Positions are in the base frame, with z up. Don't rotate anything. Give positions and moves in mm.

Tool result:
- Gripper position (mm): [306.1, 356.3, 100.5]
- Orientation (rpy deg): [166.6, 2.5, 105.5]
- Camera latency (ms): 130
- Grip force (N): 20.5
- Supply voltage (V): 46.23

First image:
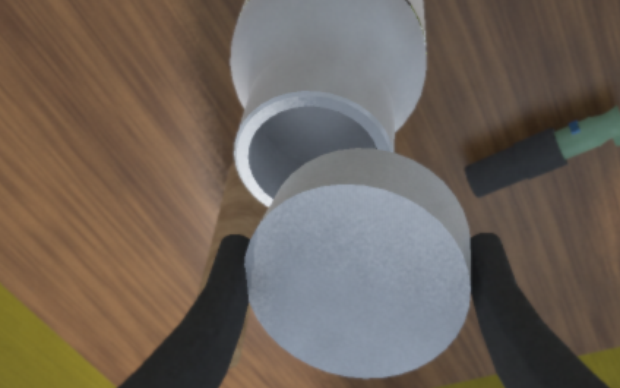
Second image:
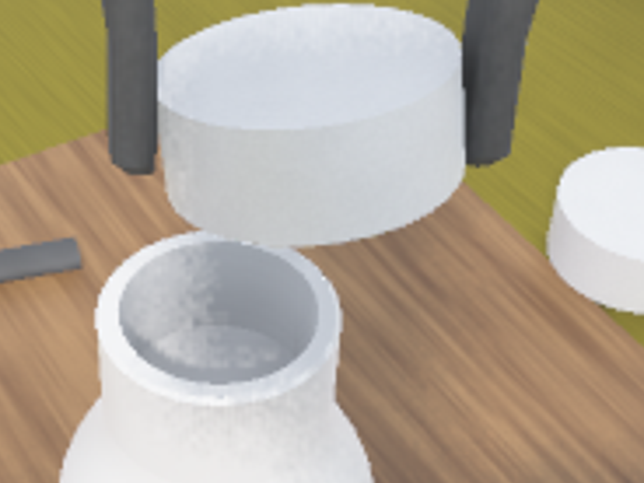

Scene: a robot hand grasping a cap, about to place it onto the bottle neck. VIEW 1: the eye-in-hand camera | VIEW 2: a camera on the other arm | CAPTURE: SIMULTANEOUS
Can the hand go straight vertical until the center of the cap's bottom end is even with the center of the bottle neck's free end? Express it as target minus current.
[0.0, 0.0, -25.6]
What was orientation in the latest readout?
[166.6, 2.5, 105.5]
